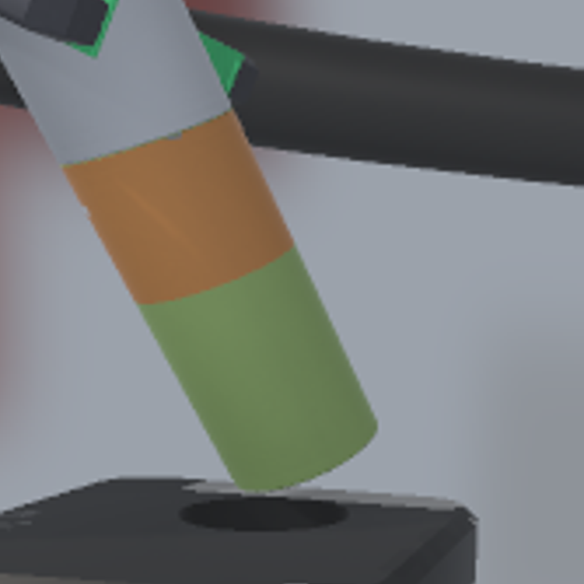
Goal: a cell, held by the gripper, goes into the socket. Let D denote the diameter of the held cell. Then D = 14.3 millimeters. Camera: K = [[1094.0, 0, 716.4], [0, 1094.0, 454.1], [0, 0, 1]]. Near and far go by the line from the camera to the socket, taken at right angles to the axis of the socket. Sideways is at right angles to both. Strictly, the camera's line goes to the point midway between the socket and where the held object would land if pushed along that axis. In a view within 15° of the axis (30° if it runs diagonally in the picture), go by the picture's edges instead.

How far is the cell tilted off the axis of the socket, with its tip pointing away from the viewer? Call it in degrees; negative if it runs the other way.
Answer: 13
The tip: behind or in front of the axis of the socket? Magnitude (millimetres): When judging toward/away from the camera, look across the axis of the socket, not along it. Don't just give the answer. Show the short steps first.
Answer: Tip at [308, 453], socket at [266, 513]
Gap along the axis ≈ 4.8 mm
Pushed straight in, it lands at [307, 502]
Its miss has a component of 10.7 px away from the viewer
Scale that way ≈ 2.21 px/mm
Offset = 10.7 / 2.21 = 4.8 mm
Answer: Behind, 4.8 mm
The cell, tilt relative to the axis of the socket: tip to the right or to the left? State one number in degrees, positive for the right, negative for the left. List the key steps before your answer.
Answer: Tip at [308, 453]
30 mm back along its center line: [156, 151]
If it were straight, that would be at [316, 135]
The difference has a component of 157.1 px to the left
At about 12.39 px/mm, that's 157.1 / 12.39 = 12.7 mm
Its rear end leans asin(12.7 / 30) = 25° that way, so its tip points to the right
Answer: 25
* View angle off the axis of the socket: 78 degrees
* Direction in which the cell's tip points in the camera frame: [0.25, 0.85, 0.47]
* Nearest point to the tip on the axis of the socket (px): [267, 461]
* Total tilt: 28 degrees
